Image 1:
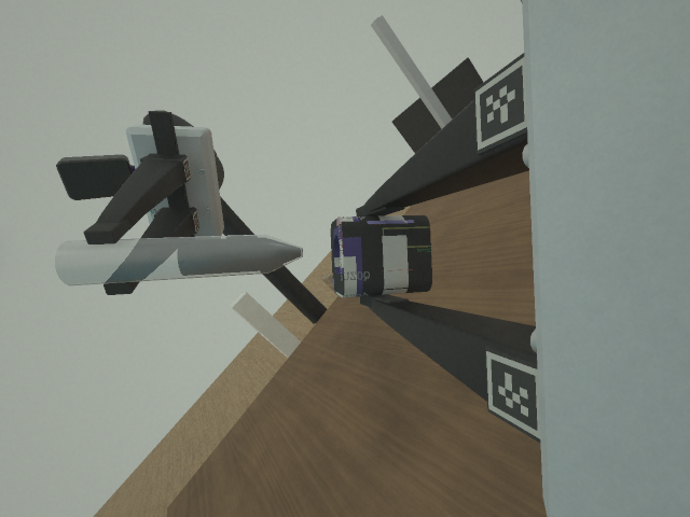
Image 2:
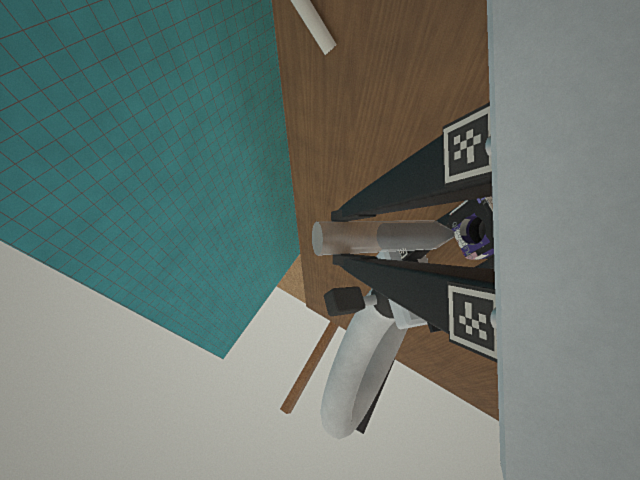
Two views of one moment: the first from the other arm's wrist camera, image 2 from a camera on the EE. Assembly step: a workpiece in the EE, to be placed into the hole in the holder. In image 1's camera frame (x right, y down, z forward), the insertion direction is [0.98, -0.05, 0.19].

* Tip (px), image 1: (302,252)
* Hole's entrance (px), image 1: (336,254)
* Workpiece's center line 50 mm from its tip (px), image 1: (206,256)
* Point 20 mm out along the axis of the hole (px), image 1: (302,256)
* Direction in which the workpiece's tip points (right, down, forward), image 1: [0.97, -0.05, 0.23]
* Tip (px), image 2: (452,234)
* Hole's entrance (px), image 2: (471,230)
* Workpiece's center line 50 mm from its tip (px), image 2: (397,235)
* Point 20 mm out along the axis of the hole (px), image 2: (453,230)
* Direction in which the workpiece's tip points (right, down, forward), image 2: [0.94, -0.03, 0.33]
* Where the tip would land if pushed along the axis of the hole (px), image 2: (471,233)
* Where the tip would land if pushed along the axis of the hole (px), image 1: (337,250)

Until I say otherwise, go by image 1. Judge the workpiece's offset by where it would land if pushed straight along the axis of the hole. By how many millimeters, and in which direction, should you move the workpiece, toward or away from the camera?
2 mm away from the camera

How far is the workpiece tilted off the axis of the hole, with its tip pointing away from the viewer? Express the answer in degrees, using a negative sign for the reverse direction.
3

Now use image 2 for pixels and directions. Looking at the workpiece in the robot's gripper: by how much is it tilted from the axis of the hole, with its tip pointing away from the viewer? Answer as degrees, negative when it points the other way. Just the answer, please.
-3

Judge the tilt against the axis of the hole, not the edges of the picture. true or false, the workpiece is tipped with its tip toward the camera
true

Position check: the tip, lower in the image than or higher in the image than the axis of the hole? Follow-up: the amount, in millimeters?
Lower, 3 mm

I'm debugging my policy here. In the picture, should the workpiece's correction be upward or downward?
Upward
